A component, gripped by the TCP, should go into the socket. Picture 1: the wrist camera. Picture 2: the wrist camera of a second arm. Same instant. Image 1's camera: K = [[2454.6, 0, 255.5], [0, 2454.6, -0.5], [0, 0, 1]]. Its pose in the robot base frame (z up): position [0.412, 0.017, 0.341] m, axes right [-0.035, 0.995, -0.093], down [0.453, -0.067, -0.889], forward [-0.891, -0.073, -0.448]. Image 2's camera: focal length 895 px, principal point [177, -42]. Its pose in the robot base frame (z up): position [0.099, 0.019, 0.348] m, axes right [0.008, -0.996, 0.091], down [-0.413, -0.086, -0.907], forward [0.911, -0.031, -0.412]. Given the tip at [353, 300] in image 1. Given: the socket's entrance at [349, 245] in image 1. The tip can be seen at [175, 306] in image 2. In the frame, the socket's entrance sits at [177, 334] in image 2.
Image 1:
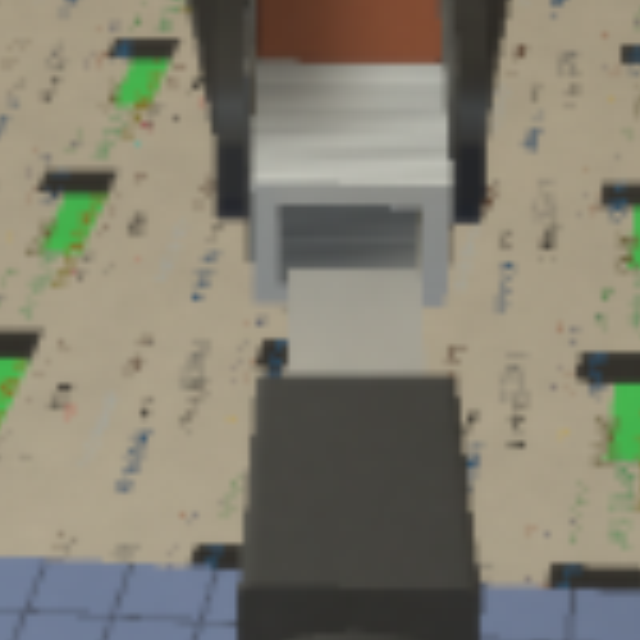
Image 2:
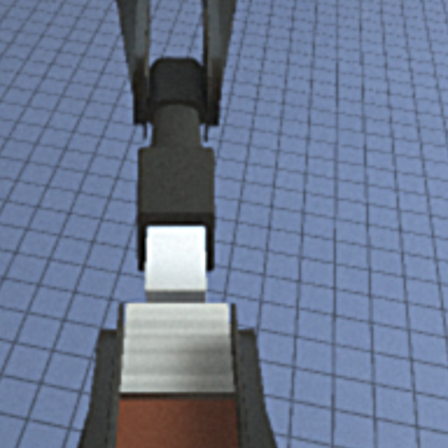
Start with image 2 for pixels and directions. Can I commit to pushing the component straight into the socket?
Yes. It's lined up and straight, so slide it straight in.
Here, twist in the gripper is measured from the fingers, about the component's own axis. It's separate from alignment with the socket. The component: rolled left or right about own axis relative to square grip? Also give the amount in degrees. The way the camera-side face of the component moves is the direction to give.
Left, 2°
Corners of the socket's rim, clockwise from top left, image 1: [278, 204], [423, 206], [420, 285], [278, 283]
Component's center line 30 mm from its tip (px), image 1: [356, 538]
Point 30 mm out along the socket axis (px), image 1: [352, 468]
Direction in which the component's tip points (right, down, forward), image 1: [0.03, -0.53, 0.85]
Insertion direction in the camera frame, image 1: [0.03, -0.53, 0.85]
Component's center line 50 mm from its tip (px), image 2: [176, 162]
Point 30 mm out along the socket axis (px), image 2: [177, 232]
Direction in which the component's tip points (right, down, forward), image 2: [0.00, 0.34, -0.94]
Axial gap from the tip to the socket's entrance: 0.8 cm
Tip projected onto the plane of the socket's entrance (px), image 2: [175, 335]
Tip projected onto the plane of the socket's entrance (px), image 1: [353, 247]
